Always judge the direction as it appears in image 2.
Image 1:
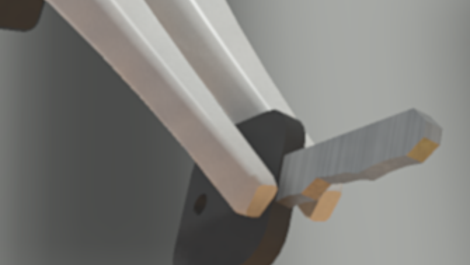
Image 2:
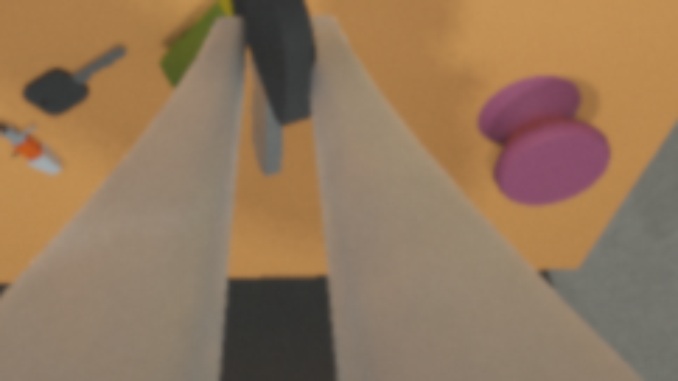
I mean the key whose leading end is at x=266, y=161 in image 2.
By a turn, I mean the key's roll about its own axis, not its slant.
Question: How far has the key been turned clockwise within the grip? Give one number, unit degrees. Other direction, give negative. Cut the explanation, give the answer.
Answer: -18
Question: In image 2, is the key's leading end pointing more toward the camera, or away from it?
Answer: Away
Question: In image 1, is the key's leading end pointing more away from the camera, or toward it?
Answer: Toward
